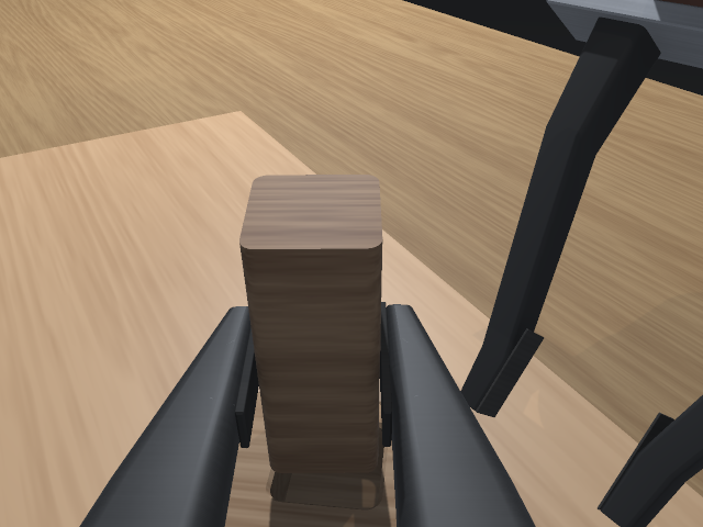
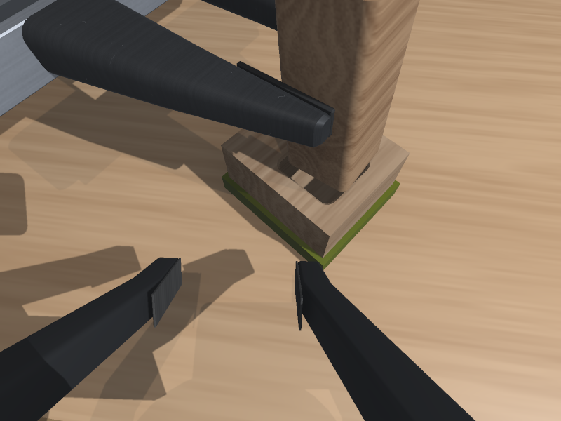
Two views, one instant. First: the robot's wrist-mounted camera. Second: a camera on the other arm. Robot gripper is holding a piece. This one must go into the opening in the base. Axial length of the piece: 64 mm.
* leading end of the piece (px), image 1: (325, 428)
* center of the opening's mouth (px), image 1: (330, 458)
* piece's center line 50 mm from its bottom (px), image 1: (316, 266)
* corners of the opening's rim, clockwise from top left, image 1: (289, 416), (386, 424), (377, 507), (266, 497)
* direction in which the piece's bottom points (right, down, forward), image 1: [0.01, 0.79, 0.61]
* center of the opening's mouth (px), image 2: (323, 163)
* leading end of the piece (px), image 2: (333, 153)
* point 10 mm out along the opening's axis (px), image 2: (326, 147)
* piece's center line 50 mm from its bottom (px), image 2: (346, 19)
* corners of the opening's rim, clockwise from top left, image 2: (275, 164), (320, 126), (371, 162), (327, 205)
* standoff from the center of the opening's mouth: 7.6 mm
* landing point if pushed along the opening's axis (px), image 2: (330, 165)
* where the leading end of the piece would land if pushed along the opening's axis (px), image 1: (326, 450)

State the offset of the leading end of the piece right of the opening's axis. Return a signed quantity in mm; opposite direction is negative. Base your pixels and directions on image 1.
-0.8

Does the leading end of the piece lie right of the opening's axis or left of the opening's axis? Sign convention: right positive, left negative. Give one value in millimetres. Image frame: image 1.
-0.8

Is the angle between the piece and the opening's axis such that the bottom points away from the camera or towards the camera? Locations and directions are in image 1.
away

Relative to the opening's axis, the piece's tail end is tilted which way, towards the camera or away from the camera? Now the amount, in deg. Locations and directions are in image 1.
towards, 5°

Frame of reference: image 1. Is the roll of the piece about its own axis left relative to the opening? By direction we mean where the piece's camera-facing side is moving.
no

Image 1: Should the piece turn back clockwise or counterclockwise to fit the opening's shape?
clockwise

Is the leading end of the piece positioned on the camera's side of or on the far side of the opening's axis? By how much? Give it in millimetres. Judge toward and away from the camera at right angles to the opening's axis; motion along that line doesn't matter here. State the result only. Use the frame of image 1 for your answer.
far side, 2.7 mm

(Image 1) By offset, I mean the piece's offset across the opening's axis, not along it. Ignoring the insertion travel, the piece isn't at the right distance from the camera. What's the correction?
Bring it closer to the camera.
